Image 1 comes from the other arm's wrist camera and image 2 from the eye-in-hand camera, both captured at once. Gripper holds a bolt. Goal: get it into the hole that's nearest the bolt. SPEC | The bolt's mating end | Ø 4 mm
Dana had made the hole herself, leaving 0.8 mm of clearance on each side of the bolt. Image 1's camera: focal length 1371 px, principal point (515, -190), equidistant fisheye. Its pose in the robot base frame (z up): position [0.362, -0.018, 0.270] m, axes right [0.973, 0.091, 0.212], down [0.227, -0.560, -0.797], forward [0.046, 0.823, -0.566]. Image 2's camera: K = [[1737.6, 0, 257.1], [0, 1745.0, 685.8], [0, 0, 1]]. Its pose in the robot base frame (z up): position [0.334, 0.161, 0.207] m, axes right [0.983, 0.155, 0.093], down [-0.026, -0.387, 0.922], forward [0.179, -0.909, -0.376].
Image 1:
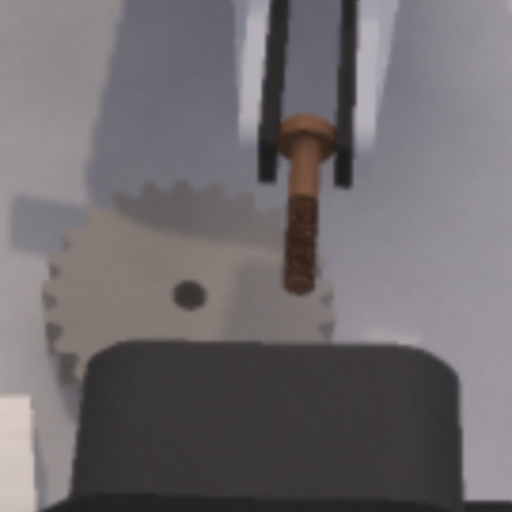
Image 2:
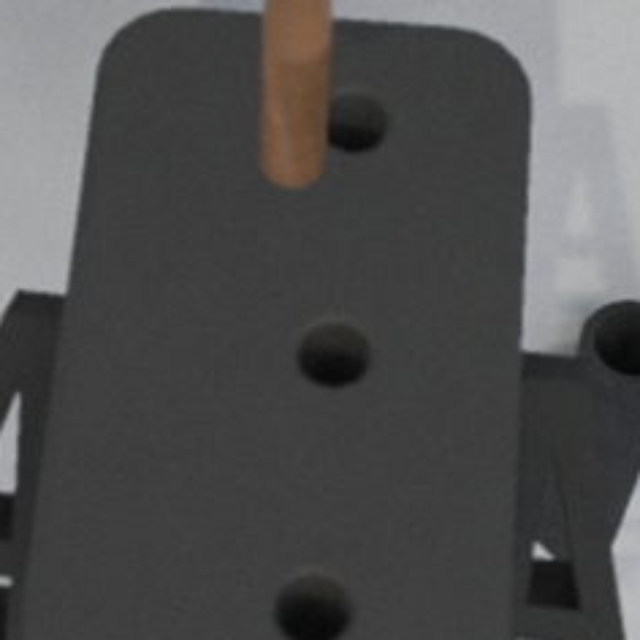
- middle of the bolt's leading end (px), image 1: (298, 287)
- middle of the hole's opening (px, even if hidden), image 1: (324, 457)
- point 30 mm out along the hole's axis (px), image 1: (331, 228)
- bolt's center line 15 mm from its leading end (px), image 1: (304, 183)
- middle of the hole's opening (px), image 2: (334, 351)
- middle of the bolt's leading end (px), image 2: (292, 161)
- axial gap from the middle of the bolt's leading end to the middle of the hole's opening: 22.2 mm
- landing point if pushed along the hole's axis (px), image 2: (286, 337)
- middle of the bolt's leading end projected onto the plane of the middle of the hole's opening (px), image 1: (291, 460)
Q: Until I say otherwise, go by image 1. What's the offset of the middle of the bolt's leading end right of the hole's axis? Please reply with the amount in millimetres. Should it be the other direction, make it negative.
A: -3.6
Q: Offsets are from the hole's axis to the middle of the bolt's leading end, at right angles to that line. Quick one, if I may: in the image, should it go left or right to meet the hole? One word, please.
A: right
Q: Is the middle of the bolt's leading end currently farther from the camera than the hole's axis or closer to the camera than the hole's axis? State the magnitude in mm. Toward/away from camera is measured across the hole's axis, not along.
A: 1.3 mm farther
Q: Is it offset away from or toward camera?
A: Away
